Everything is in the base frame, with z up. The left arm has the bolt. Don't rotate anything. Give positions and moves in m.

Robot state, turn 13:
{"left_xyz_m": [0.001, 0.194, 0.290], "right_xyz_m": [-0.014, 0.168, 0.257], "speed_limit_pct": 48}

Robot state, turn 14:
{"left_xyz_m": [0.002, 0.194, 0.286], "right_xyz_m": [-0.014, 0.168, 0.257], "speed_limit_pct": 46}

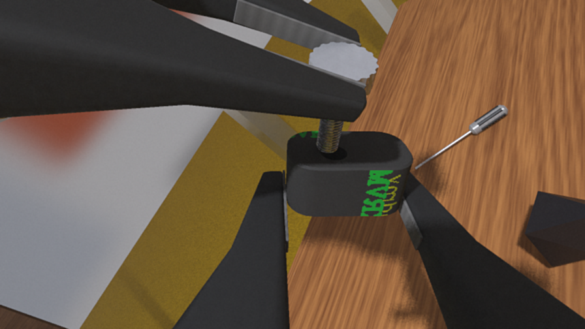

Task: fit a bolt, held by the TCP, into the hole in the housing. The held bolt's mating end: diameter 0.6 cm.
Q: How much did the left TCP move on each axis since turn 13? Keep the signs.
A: [0.001, 0.000, -0.004]
